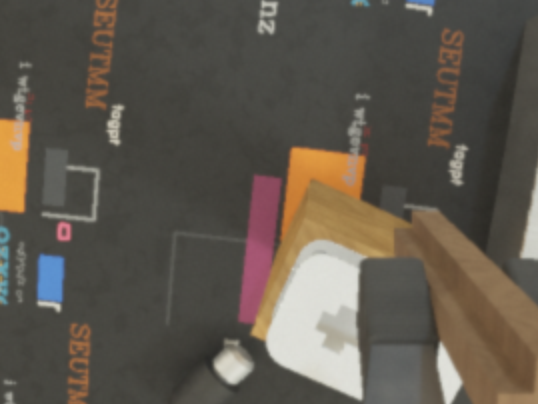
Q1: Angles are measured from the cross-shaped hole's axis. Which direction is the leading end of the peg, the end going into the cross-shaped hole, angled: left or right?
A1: left
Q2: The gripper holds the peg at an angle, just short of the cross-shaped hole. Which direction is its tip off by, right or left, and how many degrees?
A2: Left, 2 degrees
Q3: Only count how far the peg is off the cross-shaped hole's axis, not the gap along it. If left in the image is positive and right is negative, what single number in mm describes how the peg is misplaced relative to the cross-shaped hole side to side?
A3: -14.8 mm
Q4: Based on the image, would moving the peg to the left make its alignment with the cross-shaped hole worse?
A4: No
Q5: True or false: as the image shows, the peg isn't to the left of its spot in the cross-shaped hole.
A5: True
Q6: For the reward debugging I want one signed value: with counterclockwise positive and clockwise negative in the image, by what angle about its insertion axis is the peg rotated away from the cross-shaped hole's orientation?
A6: 25°
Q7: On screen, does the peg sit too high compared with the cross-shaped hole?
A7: Yes
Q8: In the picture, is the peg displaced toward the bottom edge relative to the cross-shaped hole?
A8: No
